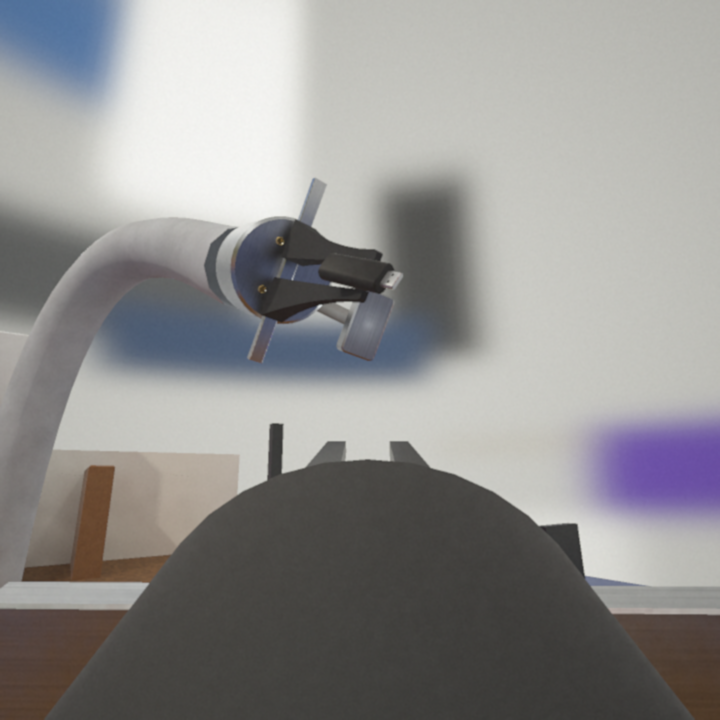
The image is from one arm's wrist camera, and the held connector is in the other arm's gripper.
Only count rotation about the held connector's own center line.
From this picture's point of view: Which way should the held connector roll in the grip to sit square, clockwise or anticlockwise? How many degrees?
anticlockwise, 20°

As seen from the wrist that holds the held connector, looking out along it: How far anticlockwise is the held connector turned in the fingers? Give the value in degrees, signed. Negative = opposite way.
20

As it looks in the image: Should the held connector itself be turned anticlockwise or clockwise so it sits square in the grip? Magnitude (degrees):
anticlockwise, 20°
